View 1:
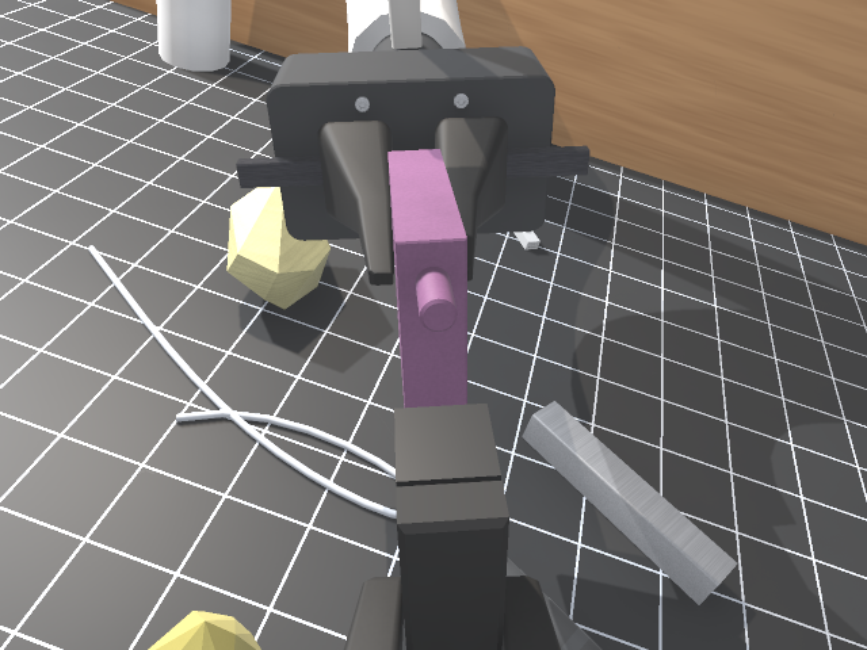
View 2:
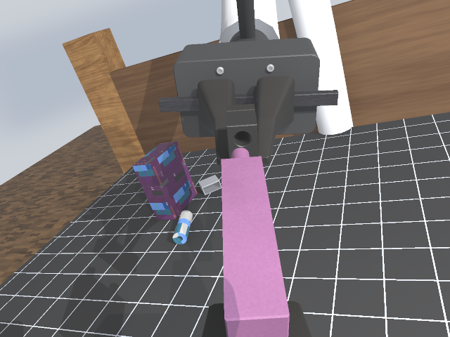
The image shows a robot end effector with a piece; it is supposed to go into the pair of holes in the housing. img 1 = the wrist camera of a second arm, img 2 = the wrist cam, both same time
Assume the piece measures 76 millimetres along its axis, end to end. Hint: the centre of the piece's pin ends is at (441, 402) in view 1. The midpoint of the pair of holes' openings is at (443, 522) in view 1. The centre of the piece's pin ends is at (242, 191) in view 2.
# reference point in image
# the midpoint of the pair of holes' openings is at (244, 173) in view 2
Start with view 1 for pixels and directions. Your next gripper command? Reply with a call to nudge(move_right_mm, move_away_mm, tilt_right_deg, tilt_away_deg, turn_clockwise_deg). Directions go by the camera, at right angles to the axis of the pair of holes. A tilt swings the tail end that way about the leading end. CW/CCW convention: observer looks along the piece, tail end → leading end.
nudge(-1.8, 7.2, 1, -2, 0)
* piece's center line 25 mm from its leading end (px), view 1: (431, 336)
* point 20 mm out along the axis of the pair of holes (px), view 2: (246, 198)
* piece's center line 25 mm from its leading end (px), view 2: (246, 233)
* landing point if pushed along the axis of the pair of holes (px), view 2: (240, 161)
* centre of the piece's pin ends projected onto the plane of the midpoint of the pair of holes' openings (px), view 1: (450, 492)
